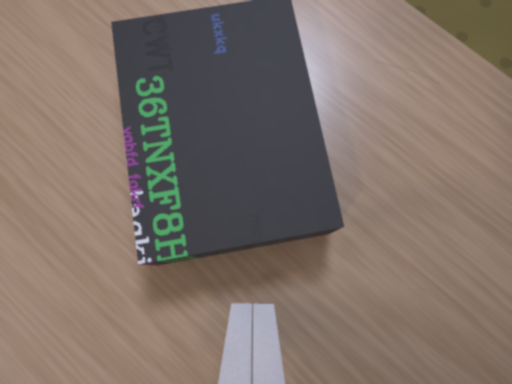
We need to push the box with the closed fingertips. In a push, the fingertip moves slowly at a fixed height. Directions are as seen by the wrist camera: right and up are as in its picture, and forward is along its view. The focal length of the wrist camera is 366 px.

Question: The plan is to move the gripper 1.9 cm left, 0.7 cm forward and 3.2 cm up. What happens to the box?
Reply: It slides, and turns clockwise by about 15° (seen from above).

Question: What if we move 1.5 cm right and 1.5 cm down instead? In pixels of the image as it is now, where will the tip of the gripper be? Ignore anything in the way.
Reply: (298, 365)

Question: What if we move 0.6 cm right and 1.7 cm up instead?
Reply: (270, 269)

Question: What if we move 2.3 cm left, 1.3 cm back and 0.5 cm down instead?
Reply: (176, 349)
